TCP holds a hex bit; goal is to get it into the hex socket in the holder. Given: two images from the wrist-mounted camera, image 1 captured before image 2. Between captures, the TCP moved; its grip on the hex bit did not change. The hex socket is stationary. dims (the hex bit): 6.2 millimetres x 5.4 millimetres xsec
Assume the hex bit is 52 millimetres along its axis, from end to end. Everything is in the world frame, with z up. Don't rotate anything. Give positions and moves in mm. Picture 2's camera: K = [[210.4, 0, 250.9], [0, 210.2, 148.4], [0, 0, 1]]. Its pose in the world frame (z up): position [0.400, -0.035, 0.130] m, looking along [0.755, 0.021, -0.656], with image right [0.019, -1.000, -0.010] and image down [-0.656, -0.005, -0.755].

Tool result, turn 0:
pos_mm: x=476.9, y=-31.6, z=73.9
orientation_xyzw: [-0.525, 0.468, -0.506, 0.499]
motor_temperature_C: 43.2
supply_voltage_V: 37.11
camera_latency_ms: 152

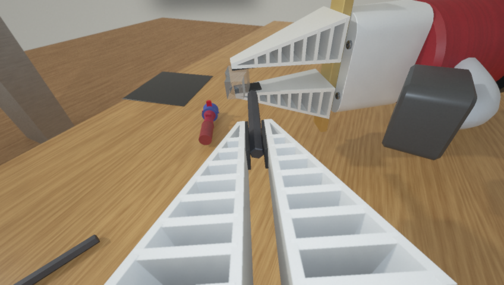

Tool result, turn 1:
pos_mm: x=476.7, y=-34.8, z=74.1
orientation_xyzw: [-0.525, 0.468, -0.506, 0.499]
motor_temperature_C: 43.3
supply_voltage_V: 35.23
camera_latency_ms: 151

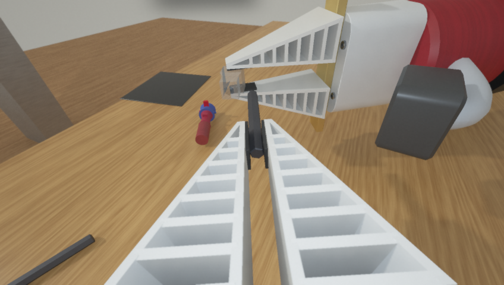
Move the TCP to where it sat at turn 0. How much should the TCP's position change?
x=0.2, y=3.2, z=-0.2
